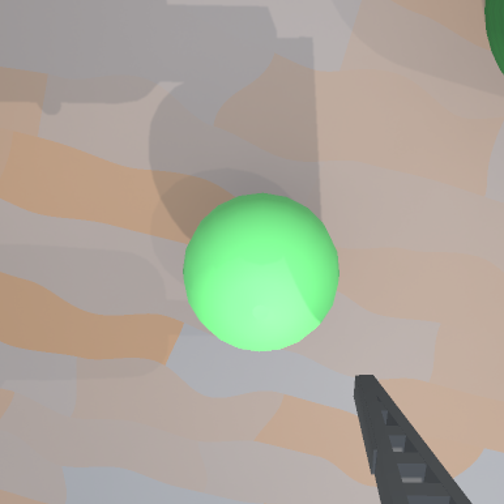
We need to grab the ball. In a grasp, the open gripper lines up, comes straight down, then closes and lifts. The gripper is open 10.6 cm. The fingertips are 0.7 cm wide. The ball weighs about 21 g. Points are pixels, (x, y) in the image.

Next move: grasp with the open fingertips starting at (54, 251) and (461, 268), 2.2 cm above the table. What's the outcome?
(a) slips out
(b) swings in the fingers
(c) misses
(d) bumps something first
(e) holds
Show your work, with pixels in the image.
Way in: clear.
The fingers overlap it by 1.9 cm from their tips.
Width at the pads: 4.0 cm
Once gripped, the pads press on it about 10° from head-on.
Weight: about 21 g
Center of mass: (261, 270), 0.4 cm horizontally from the middle of where it's gripped
The pads can hold that.
Answer: e
